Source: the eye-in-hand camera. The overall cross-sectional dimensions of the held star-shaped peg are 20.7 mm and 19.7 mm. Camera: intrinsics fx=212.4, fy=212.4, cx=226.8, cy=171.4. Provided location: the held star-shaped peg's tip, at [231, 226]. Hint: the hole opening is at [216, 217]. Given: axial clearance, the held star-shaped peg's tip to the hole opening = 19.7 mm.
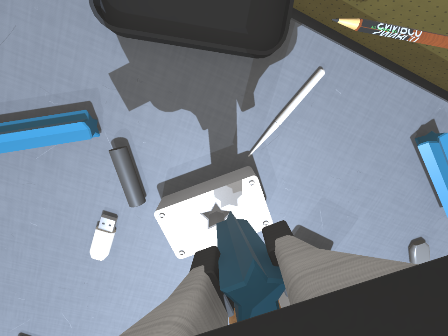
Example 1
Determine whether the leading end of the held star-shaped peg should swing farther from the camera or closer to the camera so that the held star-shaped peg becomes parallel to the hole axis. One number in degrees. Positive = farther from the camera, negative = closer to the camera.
-19
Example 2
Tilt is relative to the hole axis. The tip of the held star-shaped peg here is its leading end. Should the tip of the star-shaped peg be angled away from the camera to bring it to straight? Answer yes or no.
no
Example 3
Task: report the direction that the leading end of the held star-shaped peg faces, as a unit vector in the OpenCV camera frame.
[-0.06, 0.02, 1.00]
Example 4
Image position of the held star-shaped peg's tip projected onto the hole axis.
[217, 231]
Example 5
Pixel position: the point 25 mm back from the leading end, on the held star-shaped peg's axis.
[235, 236]
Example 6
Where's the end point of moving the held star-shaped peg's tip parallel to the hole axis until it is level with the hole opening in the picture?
[229, 212]
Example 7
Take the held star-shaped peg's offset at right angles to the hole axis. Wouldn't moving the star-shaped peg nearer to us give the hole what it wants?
No
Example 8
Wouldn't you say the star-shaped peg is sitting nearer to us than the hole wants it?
Yes
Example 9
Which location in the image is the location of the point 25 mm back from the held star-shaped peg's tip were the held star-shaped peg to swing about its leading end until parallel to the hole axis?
[235, 250]
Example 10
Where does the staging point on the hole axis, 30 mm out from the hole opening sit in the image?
[217, 241]
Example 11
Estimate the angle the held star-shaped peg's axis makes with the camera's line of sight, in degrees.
14
